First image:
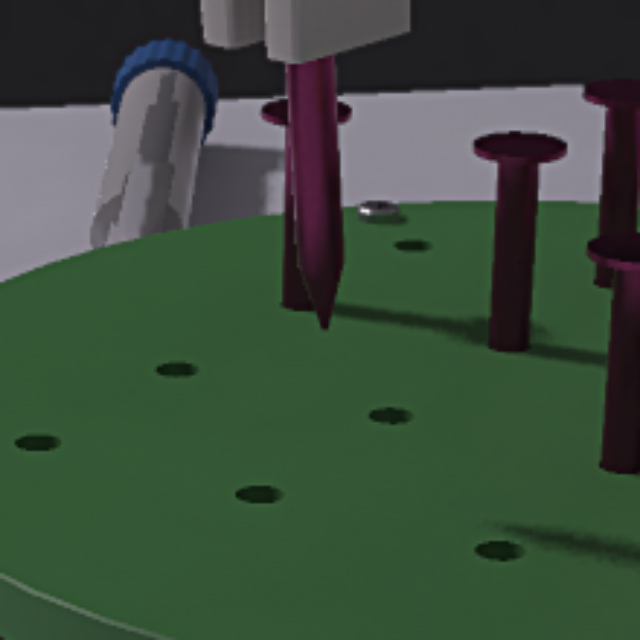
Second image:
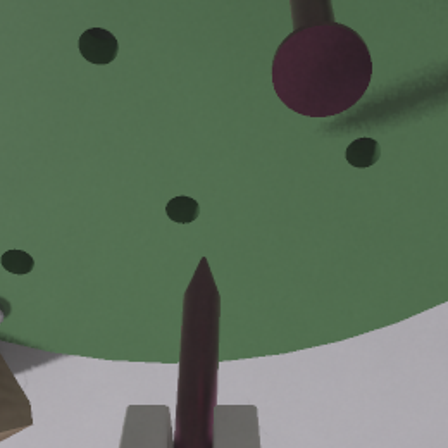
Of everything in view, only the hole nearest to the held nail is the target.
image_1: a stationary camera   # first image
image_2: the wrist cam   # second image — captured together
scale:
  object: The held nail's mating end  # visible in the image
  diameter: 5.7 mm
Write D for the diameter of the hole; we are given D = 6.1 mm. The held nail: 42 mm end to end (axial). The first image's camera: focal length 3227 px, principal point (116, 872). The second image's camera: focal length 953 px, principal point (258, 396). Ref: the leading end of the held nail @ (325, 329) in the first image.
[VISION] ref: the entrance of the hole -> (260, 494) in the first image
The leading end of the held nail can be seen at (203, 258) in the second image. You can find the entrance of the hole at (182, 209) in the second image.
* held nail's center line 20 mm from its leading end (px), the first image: (315, 165)
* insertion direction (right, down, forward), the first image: [0.00, 0.88, 0.47]
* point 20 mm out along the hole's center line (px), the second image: (181, 286)
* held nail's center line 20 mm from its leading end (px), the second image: (199, 356)
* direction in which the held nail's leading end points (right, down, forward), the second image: [0.00, -0.79, 0.61]
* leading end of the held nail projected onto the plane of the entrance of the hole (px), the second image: (203, 179)
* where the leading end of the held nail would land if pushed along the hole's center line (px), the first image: (320, 492)

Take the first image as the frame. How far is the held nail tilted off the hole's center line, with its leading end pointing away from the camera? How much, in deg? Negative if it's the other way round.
1

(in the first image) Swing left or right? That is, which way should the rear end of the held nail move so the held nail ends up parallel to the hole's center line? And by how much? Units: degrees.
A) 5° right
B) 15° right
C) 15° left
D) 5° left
A

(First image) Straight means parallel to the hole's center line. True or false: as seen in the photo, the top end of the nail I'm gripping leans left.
True
